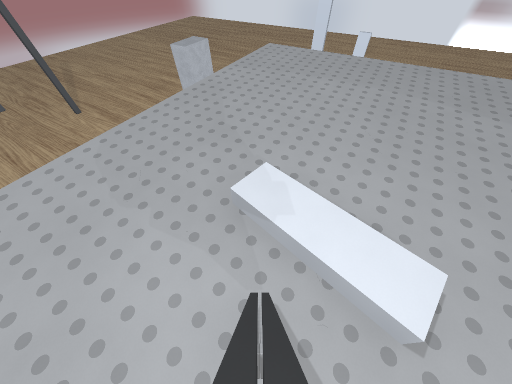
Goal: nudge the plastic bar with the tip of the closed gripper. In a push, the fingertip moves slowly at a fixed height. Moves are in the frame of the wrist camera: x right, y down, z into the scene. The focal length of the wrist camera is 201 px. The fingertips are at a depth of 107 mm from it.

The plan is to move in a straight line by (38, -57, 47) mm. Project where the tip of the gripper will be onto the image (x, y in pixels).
(307, 191)

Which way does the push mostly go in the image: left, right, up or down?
up

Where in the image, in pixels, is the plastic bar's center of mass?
(317, 231)

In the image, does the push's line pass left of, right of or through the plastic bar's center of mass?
Left of it

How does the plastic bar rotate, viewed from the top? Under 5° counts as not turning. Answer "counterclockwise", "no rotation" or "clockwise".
clockwise
